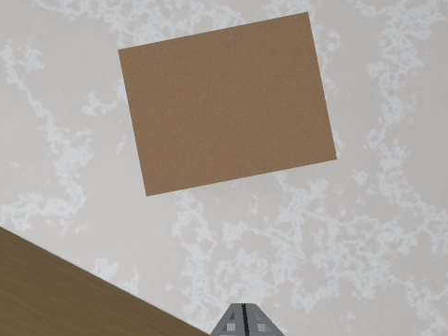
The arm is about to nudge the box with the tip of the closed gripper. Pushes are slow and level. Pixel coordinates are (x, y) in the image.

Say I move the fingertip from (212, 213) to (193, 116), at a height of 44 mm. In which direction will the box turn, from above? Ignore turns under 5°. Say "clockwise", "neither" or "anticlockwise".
clockwise
